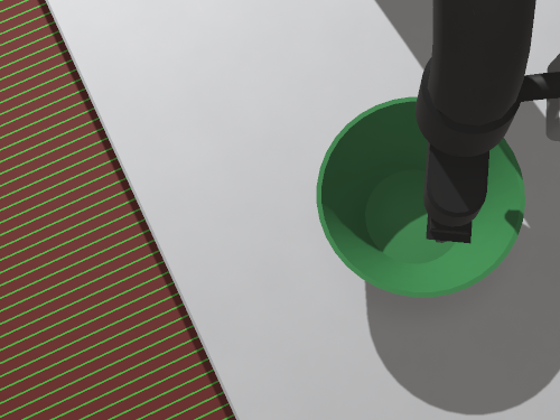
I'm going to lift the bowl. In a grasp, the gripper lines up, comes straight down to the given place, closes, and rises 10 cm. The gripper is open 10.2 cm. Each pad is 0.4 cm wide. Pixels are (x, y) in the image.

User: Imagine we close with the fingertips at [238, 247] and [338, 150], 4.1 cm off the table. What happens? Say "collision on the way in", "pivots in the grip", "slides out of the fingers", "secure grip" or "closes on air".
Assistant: collision on the way in
